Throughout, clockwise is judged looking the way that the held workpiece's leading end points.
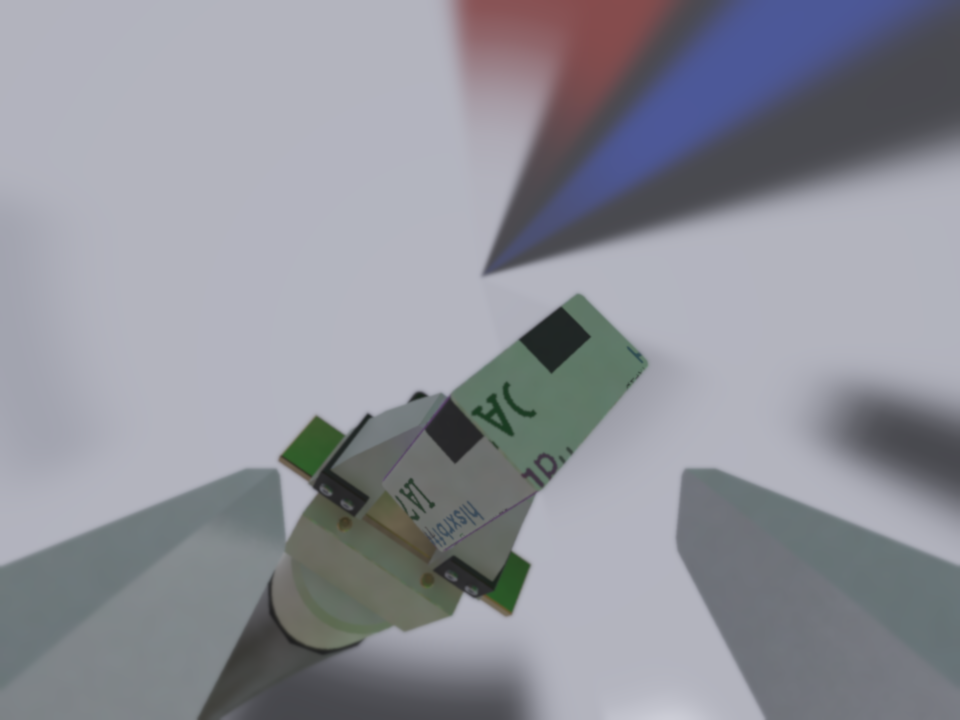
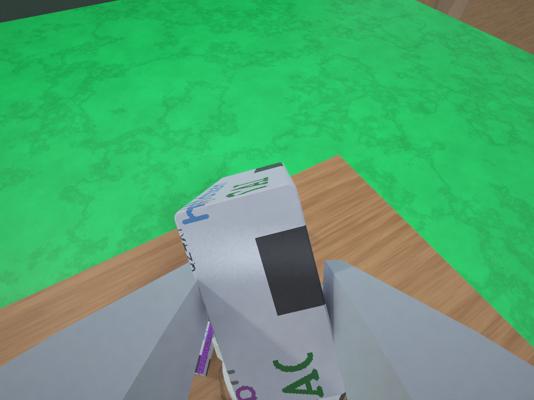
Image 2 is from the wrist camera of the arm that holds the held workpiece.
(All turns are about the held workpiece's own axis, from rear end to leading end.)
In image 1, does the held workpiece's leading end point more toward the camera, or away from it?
Toward

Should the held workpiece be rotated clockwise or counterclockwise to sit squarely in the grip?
Clockwise

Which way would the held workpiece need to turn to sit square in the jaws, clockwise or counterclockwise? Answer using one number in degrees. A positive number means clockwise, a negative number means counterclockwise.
15.0

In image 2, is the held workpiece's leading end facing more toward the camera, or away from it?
Away
